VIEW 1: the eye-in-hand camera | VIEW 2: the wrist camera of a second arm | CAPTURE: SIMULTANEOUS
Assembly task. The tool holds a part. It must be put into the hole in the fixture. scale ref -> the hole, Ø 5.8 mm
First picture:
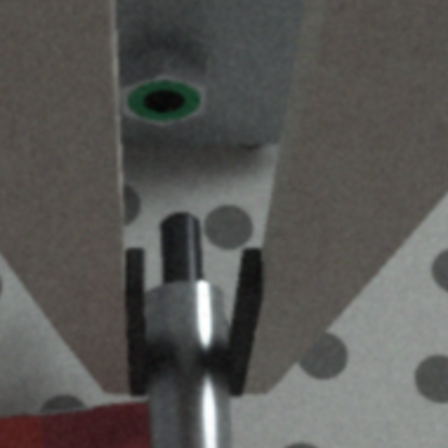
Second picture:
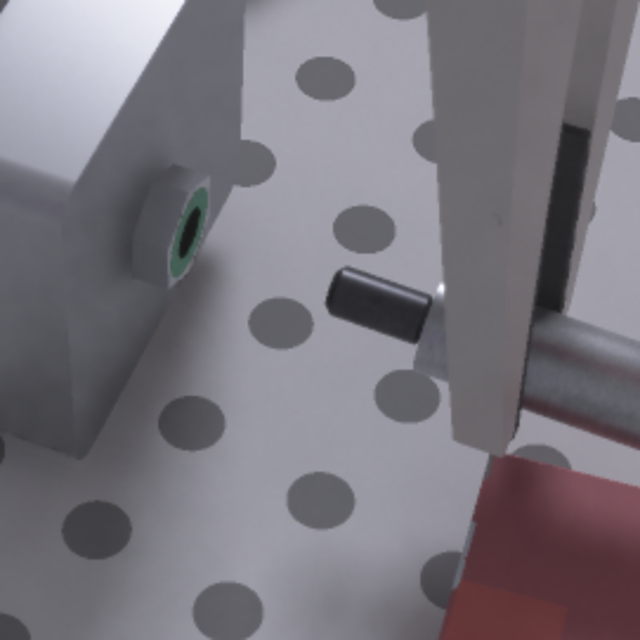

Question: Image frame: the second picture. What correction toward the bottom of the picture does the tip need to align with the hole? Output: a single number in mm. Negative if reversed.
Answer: -1
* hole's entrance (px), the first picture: (163, 101)

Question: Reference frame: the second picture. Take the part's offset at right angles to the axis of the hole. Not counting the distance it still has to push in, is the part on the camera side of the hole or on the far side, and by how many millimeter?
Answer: On the far side, 4 mm.

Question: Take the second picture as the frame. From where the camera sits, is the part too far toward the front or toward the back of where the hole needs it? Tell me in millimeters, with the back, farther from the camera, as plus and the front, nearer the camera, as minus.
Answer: +4 mm
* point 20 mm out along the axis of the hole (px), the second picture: (368, 292)
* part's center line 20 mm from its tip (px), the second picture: (511, 351)
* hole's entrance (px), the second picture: (189, 232)
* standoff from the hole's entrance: 15 mm
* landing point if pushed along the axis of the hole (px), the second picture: (195, 242)
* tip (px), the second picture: (331, 288)
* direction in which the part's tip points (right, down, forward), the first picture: [-0.04, -0.97, 0.24]
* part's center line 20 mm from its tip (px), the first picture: (186, 361)

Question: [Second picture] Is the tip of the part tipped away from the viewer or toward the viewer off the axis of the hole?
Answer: toward

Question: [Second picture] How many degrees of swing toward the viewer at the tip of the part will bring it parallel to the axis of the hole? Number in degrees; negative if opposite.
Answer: -2.8

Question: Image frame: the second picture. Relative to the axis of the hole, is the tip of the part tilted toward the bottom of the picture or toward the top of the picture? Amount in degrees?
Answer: 0.7 degrees up
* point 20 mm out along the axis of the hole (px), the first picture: (167, 237)
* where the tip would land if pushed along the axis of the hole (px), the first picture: (177, 115)
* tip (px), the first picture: (179, 218)

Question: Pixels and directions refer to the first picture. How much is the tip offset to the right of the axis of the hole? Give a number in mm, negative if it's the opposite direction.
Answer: 2

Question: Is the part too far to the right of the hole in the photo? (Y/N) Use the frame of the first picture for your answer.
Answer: Y
